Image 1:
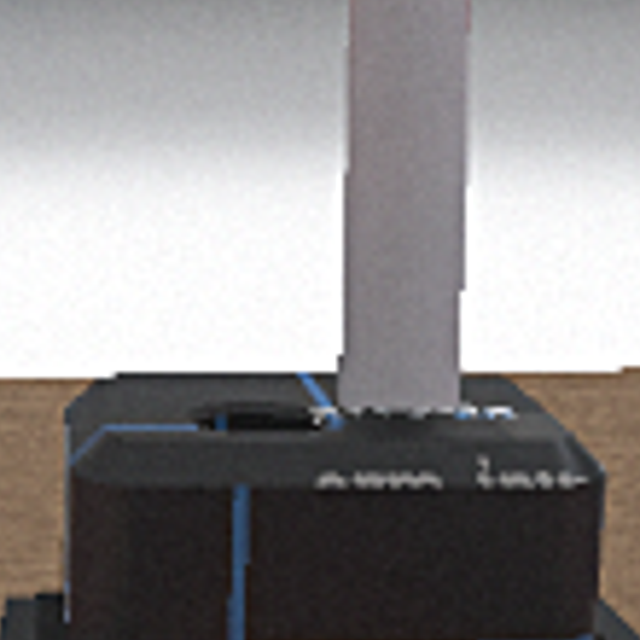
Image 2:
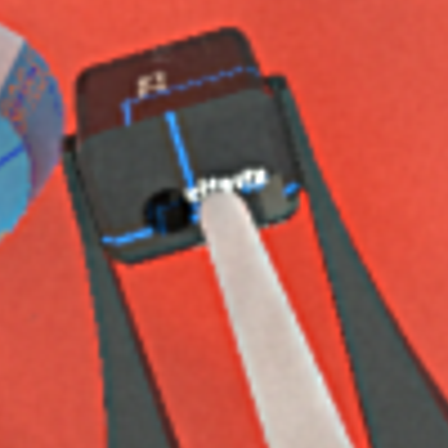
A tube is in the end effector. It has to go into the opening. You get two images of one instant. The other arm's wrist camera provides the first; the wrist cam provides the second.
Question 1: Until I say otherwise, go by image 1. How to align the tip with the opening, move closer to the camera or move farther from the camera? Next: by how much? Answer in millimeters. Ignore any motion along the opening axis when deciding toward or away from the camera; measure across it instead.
farther, 0.5 mm
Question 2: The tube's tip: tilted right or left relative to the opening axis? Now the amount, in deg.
0 deg
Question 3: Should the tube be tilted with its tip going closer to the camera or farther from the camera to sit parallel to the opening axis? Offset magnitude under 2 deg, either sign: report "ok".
farther
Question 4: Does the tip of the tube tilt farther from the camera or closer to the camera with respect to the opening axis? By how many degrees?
closer, 11 deg
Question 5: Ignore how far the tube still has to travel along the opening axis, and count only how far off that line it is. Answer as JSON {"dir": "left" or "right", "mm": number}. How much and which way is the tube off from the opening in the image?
{"dir": "right", "mm": 8.6}
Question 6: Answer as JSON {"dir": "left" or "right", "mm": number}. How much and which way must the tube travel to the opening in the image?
{"dir": "left", "mm": 8.6}
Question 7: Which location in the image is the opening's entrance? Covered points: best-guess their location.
[259, 417]
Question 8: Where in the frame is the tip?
[398, 407]
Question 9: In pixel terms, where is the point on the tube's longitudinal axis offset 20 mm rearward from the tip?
[408, 81]
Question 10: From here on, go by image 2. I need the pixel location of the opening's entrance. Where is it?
[169, 214]
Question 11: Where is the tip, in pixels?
[222, 213]
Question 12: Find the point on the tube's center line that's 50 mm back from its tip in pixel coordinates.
[253, 296]
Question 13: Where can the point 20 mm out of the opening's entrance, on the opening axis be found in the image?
[178, 267]
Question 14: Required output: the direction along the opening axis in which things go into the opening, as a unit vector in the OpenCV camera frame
[-0.05, -0.46, 0.89]
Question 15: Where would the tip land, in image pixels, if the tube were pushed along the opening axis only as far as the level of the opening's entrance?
[222, 210]
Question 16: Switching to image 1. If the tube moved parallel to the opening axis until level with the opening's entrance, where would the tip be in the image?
[397, 424]
